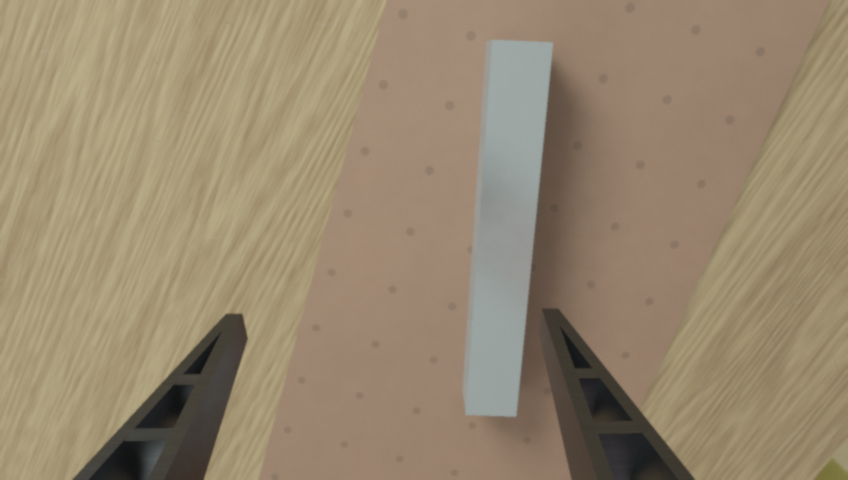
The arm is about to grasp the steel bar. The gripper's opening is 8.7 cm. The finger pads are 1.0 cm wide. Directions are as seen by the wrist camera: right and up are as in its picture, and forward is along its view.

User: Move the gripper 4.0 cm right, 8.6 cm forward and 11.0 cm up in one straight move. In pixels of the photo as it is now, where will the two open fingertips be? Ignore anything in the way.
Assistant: (395, 46) and (593, 42)

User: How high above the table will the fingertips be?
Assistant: 3.7 cm

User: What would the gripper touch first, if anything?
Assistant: Nothing

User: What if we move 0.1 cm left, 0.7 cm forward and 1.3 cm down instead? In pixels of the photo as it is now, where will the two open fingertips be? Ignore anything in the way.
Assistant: (249, 366) and (533, 362)

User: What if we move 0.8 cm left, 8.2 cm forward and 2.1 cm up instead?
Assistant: (282, 250) and (484, 247)
